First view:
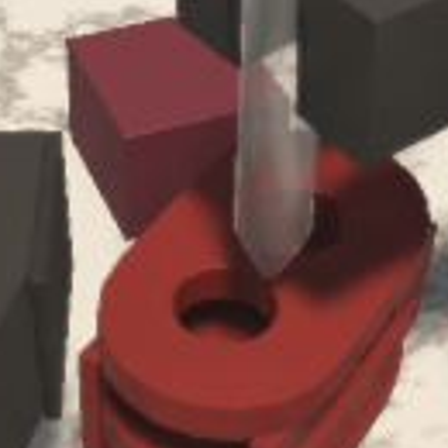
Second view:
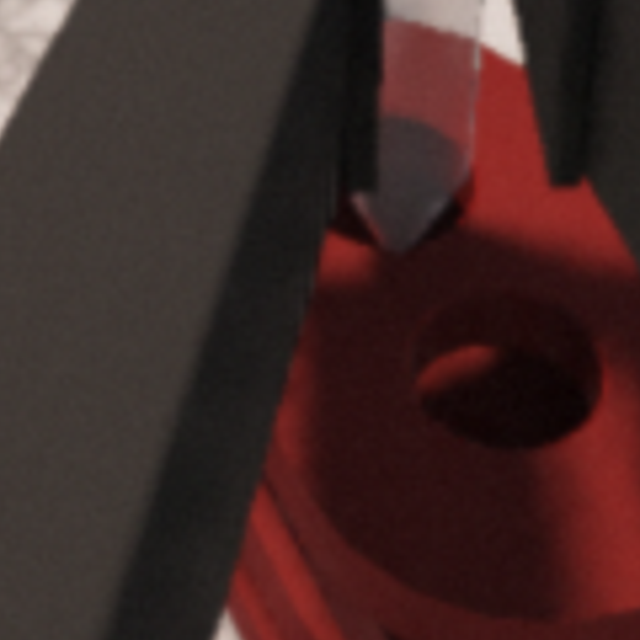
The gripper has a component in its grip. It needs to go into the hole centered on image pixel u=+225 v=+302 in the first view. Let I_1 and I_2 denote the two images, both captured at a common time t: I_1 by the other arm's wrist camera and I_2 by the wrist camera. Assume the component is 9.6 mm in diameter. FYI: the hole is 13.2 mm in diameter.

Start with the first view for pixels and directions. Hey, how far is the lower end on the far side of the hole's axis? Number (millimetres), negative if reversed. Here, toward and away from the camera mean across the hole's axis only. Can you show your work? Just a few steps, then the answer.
The first view: lower end at (269,272), hole at (225,302)
The second view: lower end at (396,239), hole at (385,176)
Let g be the gap along the axis, d the offset away from the first view's camera, and s the offset to the right in the first view
s ≈ 5.2 mm
In the first view it looks 4.2 mm out along the axis: 0.69 g + 0.73 d - 0.02 s = 4.2
In the second view it looks -4.4 mm out along the axis: 0.67 g - 0.42 d - 0.61 s = -4.4
Solving: g = 1.2 mm, d = 4.8 mm
Answer: 4.8

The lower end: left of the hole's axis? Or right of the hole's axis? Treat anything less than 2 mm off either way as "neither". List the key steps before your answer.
Lower end at (269,272), hole at (225,302)
Gap along the axis ≈ 1.2 mm
Pushed straight in, it lands at (268,279)
Its miss has a component of 40.8 px right
Scale that way ≈ 7.83 px/mm
Offset = 40.8 / 7.83 = 5.2 mm
Answer: Right

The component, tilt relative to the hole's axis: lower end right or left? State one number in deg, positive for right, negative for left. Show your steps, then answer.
Lower end at (269,272)
30 mm back along its center line: (282,89)
If it were straight, that would be at (287,86)
The difference has a component of 5.1 px left
At about 8.86 px/mm, that's 5.1 / 8.86 = 0.6 mm
Its upper end leans asin(0.6 / 30) = 1° that way, so its lower end points right
Answer: 1
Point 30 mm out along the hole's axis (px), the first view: (238,116)
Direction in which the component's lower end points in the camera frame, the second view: [0.02, 0.78, 0.63]
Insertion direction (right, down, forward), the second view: [0.02, 0.76, 0.65]
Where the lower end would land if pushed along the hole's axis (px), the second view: (395,250)
